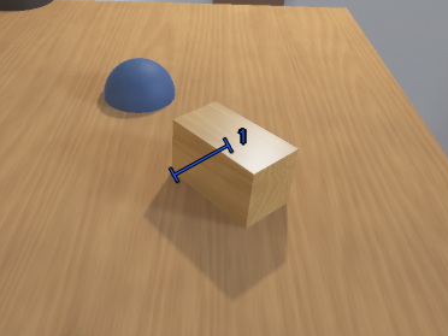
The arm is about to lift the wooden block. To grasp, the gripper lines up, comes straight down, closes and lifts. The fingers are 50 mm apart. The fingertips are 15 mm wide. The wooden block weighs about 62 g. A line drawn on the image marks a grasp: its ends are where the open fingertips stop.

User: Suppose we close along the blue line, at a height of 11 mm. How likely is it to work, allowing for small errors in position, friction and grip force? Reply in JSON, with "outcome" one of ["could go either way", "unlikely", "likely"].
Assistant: {"outcome": "likely"}
